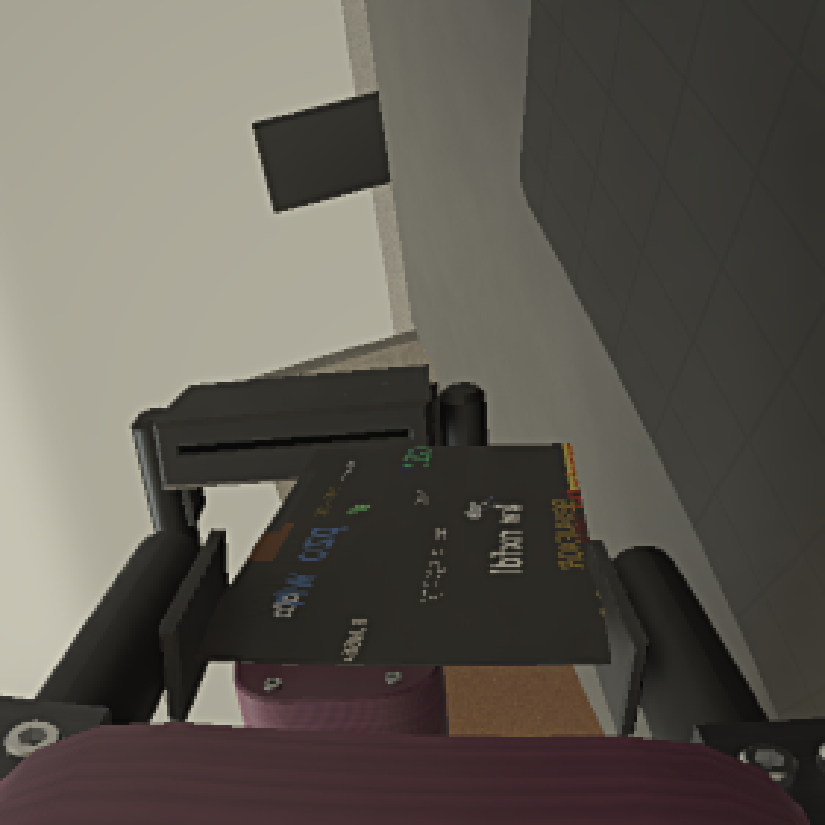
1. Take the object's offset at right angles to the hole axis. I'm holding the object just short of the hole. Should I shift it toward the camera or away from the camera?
I should shift it away from the camera.

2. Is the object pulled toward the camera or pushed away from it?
pulled

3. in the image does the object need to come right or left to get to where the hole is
left

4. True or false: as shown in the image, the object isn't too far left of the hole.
True

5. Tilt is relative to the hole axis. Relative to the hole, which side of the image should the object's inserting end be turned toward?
Left

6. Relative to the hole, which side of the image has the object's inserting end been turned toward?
Right

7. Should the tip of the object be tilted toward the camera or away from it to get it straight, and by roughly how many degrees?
Away from the camera, 2°

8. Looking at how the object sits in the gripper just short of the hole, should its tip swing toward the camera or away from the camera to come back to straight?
Its tip should swing 2° away from the camera.

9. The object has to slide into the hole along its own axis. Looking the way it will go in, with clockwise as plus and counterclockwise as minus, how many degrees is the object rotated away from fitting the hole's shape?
+2°

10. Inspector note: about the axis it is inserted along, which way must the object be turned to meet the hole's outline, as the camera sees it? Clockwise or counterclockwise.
counterclockwise

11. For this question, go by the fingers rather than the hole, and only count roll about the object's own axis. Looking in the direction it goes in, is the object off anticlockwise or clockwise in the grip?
anticlockwise

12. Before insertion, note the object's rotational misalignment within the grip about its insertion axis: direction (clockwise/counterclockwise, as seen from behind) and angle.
Counterclockwise, 5°
